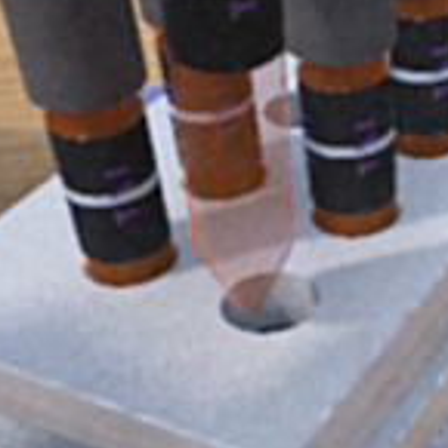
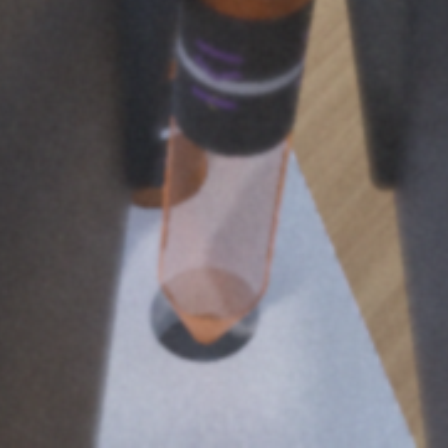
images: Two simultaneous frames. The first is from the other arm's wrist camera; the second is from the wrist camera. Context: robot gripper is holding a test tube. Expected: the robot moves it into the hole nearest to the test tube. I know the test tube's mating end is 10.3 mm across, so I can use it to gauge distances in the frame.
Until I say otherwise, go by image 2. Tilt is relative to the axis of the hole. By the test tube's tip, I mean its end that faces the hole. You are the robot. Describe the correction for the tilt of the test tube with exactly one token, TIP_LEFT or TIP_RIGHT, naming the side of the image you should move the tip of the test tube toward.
TIP_RIGHT
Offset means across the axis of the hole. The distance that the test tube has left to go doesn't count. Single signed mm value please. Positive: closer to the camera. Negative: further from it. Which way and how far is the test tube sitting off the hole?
3
